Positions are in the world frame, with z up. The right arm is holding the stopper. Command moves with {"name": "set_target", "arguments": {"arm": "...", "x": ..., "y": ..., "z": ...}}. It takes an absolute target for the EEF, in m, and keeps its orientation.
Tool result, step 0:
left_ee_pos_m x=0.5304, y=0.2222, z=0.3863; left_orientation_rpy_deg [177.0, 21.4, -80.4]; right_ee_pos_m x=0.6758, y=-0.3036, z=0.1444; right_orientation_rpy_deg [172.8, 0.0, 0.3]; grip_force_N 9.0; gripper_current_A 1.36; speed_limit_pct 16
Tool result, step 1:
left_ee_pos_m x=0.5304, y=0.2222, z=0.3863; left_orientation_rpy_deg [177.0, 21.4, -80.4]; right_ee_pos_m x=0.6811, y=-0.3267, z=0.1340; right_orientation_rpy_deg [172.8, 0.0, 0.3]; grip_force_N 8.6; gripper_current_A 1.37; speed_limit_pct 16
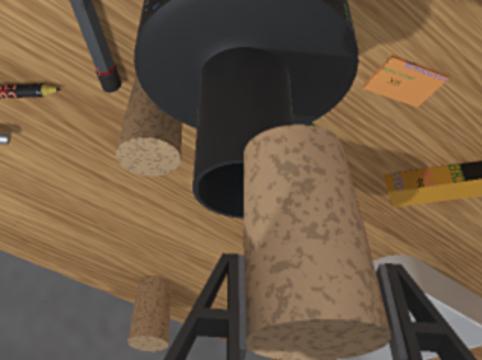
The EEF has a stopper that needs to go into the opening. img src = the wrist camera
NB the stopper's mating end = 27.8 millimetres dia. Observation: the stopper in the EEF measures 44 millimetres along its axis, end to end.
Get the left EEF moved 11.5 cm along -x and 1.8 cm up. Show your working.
Now at x=0.5304, y=0.2222, z=0.3863
Move by x=-0.1150, y=0.0000, z=0.0180
x: 0.5304 - 0.1150 = 0.4154
y: 0.2222 + 0.0000 = 0.2222
z: 0.3863 + 0.0180 = 0.4043
Answer: {"name": "set_target", "arguments": {"arm": "left", "x": 0.4154, "y": 0.2222, "z": 0.4043}}
